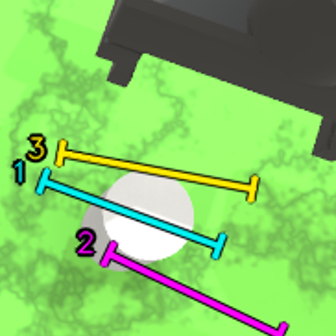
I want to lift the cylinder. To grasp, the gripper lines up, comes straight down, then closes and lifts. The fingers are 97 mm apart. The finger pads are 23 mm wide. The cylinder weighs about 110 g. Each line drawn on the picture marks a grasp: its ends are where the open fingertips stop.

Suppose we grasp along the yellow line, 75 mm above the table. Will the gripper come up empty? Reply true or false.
true
